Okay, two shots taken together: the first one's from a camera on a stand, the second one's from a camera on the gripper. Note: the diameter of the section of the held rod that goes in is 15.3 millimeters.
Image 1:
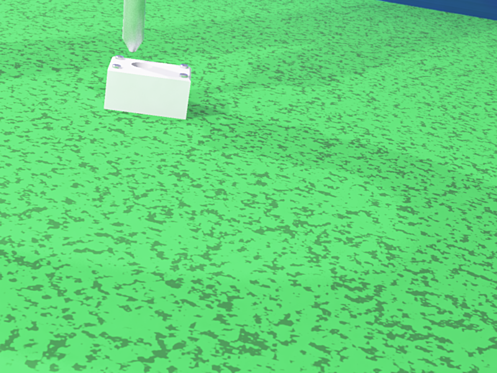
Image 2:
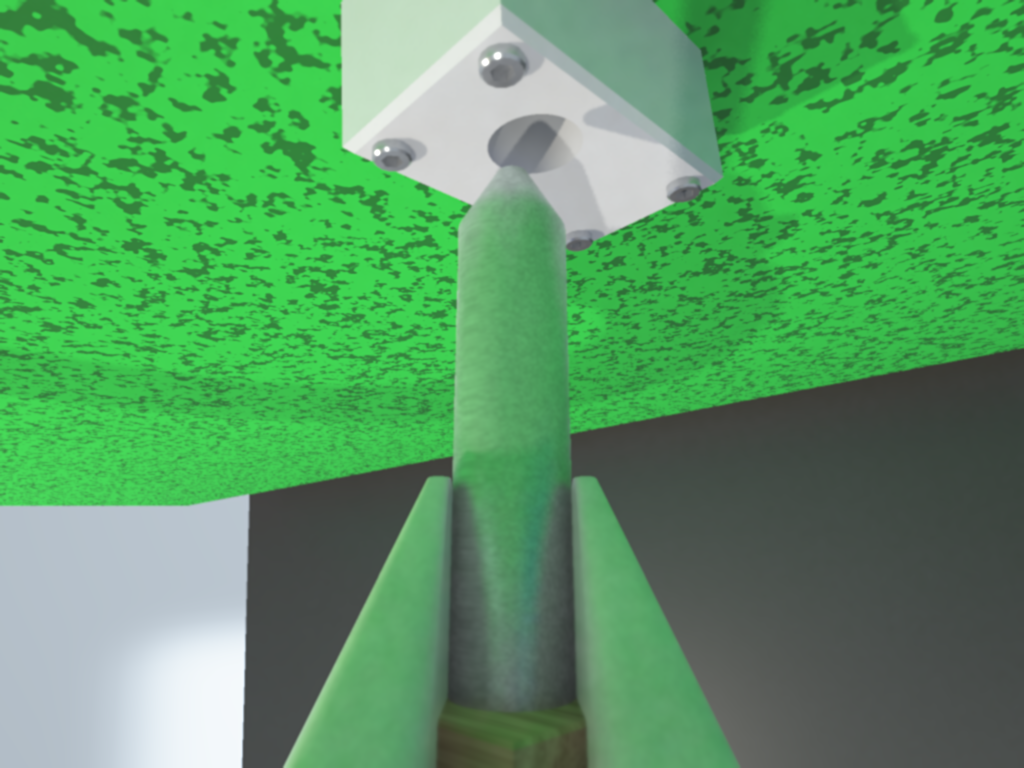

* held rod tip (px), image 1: [132, 50]
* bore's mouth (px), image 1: [141, 65]
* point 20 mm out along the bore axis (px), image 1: [144, 38]
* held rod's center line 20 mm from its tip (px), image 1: [133, 23]
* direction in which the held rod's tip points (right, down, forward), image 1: [-0.10, 0.90, 0.42]
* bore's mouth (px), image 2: [535, 146]
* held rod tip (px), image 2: [512, 174]
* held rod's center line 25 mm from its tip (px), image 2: [512, 335]
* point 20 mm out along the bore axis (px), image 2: [546, 259]
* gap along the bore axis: 9.1 mm
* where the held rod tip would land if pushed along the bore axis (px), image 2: [507, 121]
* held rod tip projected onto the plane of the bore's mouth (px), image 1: [131, 63]
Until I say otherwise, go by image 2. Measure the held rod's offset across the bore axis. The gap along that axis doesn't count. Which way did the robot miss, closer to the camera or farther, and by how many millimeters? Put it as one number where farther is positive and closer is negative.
-6.8 mm
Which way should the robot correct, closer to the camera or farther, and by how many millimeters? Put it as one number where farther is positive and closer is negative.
+6.8 mm
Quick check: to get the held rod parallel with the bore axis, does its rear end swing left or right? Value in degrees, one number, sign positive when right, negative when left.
+4
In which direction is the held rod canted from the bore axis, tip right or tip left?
right
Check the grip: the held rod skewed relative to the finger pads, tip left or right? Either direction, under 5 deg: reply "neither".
neither
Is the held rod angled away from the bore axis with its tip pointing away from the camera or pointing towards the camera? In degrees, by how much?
0 deg
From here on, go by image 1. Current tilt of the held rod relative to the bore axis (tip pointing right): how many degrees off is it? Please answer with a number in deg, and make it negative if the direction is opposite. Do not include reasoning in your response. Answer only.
+3
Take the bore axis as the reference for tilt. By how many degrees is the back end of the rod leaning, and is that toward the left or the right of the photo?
3°, toward the left.
